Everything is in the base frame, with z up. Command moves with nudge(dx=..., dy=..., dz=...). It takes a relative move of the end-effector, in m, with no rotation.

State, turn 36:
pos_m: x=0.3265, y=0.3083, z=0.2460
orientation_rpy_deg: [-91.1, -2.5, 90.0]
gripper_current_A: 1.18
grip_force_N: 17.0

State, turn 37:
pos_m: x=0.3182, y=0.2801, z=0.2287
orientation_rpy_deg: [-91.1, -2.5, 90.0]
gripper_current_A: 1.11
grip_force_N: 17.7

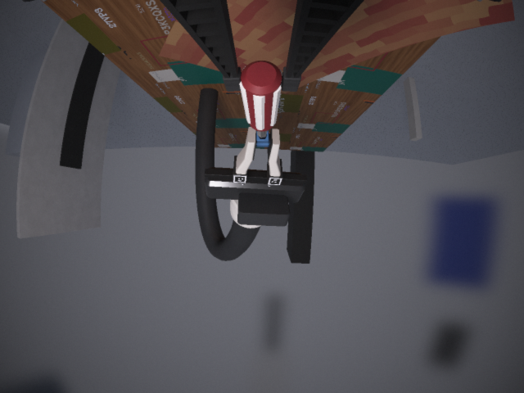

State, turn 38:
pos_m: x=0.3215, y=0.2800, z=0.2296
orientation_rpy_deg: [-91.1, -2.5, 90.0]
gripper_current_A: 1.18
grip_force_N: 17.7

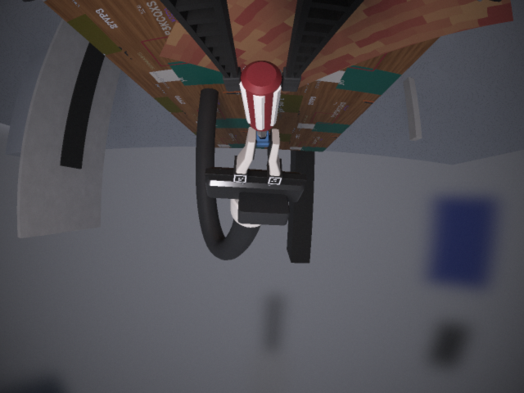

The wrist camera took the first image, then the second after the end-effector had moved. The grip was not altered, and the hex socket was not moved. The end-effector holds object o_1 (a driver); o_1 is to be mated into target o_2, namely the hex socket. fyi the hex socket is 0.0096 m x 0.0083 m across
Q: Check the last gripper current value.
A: 1.18 A
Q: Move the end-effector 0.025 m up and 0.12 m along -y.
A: nudge(dx=0.0000, dy=-0.1200, dz=0.0250)
